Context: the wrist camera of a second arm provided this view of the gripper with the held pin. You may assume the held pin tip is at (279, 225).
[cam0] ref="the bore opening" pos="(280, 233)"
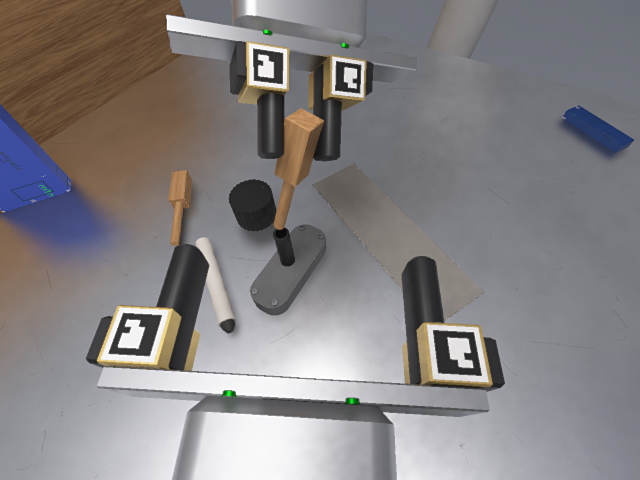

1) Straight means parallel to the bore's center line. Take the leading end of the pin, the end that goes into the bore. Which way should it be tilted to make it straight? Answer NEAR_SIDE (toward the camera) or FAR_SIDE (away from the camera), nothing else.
FAR_SIDE

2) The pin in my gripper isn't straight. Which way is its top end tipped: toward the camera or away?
Away from the camera.

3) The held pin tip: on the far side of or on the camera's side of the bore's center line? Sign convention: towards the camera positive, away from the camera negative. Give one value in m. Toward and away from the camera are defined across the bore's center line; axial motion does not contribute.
+0.0002

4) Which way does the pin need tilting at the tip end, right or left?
Right

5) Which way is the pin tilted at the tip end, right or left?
Left
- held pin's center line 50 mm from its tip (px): (295, 158)
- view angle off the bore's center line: 35.6°
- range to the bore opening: 20.9 cm
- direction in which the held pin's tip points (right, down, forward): [-0.24, 0.63, 0.74]
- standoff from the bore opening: 0.0082 m
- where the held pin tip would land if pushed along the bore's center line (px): (281, 233)
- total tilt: 18.3°
